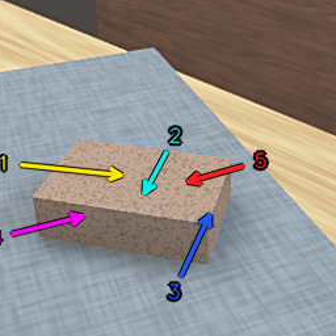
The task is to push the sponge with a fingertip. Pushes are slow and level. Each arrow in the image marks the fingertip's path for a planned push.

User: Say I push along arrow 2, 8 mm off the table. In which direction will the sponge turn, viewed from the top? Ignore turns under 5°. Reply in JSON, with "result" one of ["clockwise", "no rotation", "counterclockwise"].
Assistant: {"result": "no rotation"}
